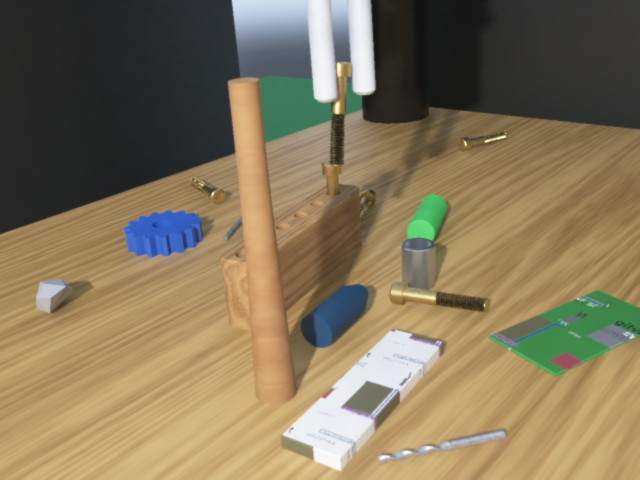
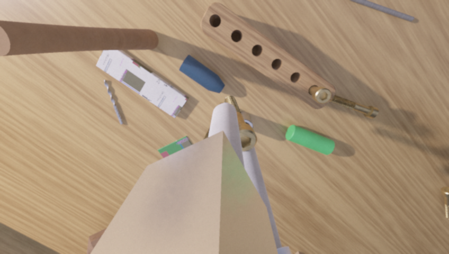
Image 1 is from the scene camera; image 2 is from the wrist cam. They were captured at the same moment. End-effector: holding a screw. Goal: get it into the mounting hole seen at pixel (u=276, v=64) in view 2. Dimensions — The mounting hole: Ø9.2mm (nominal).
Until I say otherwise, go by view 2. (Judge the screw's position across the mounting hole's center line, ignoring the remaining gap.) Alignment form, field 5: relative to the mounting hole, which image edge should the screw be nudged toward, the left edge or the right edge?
Right edge
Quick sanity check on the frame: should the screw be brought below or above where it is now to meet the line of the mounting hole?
Above
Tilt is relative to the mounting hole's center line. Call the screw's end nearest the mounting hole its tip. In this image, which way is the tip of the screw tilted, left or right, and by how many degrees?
Left, 8.1 degrees
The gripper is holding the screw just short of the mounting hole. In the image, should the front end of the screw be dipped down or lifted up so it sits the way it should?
down
